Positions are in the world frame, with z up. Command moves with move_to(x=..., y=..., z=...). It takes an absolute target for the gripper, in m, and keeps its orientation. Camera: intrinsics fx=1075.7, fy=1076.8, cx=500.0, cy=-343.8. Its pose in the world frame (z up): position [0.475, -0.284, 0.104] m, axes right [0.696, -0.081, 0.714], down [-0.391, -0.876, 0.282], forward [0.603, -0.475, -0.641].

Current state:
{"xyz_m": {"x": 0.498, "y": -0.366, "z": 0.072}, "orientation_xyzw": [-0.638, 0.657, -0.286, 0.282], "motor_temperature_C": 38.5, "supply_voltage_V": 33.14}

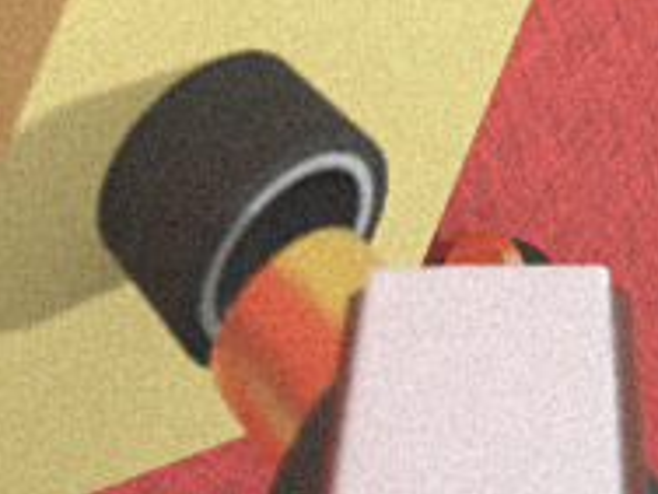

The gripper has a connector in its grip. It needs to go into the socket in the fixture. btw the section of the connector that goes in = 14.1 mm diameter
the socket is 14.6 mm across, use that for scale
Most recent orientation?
[-0.638, 0.657, -0.286, 0.282]
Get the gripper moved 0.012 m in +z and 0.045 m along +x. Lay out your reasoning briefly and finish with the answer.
Now at {"x": 0.498, "y": -0.366, "z": 0.072}
Move by {"x": 0.045, "y": 0.000, "z": 0.012}
x: 0.498 + 0.045 = 0.543
y: -0.366 + 0.000 = -0.366
z: 0.072 + 0.012 = 0.084
Final answer: move_to(x=0.543, y=-0.366, z=0.084)
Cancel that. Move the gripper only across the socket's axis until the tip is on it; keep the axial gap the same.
move_to(x=0.501, y=-0.367, z=0.072)
